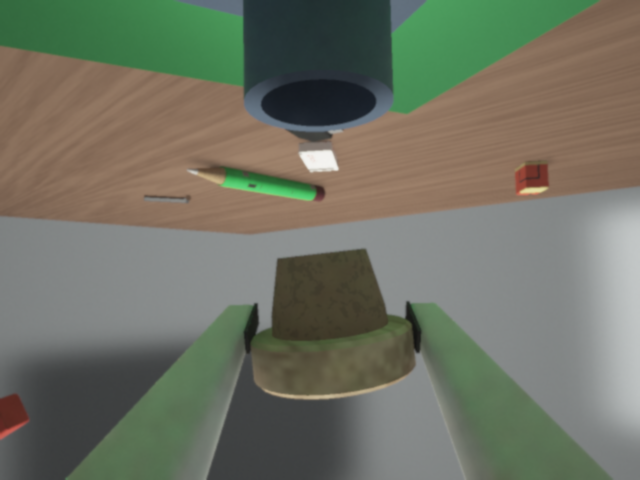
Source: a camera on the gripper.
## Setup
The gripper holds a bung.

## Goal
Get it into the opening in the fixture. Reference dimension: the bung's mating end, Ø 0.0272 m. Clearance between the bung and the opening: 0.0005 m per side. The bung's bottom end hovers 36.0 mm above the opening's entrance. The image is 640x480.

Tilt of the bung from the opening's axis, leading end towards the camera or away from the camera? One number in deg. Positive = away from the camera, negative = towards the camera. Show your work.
If it were straight, the bung would be seen about 87° from end-on
It's seen about 90° from end-on
Its back end leans 90 - 87 = 3° away from the camera, so its leading end points towards the camera
Final answer: -3
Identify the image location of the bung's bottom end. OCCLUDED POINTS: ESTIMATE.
[321, 253]
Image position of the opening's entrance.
[318, 106]
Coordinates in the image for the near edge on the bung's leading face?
[321, 253]
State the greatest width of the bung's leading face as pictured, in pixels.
89 px
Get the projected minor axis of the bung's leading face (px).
1 px
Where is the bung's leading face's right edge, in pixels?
[365, 248]
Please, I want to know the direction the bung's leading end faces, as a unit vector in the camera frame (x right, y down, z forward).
[-0.11, -0.99, 0.01]
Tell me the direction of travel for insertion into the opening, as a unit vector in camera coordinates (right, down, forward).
[-0.02, -1.00, 0.06]
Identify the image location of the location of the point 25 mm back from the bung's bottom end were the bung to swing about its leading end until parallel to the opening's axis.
[323, 359]
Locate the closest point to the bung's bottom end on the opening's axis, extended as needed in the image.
[321, 253]
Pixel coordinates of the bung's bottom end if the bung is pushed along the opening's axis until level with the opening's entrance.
[318, 106]
